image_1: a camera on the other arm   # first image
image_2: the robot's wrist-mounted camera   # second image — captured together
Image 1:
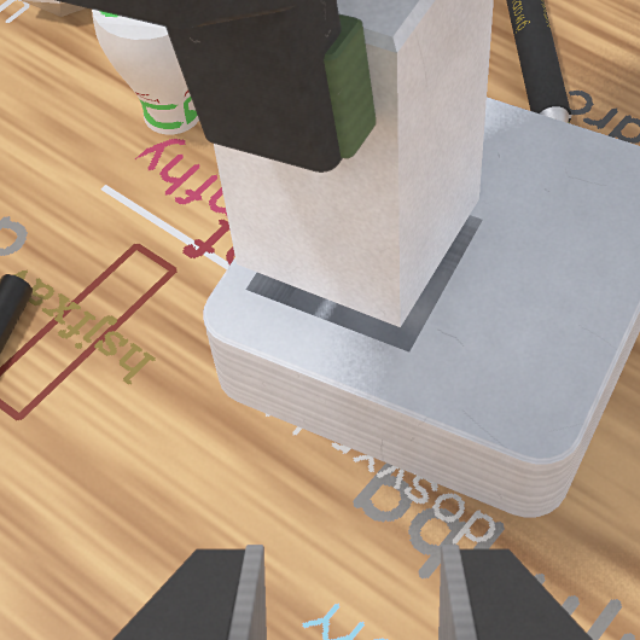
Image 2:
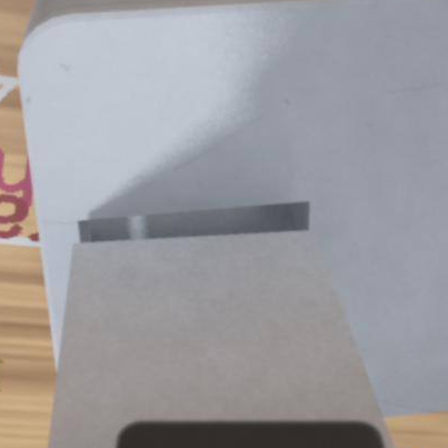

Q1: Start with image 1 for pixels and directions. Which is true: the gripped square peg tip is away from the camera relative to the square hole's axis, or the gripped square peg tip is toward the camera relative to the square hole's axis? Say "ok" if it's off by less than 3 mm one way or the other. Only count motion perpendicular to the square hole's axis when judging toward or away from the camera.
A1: ok
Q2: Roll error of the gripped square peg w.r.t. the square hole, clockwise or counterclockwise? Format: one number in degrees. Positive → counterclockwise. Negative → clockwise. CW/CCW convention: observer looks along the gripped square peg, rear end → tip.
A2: -1
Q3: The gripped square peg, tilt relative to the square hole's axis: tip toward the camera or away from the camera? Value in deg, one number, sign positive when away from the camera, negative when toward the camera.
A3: -2
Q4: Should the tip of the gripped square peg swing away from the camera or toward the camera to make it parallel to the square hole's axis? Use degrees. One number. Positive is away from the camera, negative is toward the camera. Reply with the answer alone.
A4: 2
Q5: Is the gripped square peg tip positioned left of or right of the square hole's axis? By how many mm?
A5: Left, 0.9 mm
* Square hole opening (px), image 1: (365, 254)
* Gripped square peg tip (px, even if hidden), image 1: (359, 235)
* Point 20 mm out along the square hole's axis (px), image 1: (362, 178)
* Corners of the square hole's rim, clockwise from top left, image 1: (326, 165), (482, 219), (409, 352), (245, 289)
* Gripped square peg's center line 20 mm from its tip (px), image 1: (355, 153)
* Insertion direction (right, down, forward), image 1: [0.04, 0.48, 0.88]
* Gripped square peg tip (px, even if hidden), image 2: (195, 328)
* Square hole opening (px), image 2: (198, 304)
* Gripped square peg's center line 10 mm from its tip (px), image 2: (200, 379)
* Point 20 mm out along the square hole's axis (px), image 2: (214, 410)
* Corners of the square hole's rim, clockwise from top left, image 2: (77, 220), (309, 201), (304, 377), (96, 399)
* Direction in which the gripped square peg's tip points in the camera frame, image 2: [-0.10, -0.36, 0.93]
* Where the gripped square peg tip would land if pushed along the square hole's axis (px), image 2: (192, 305)
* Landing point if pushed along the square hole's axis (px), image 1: (360, 253)
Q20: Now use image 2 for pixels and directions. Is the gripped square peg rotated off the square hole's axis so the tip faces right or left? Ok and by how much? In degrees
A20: Right, 1°
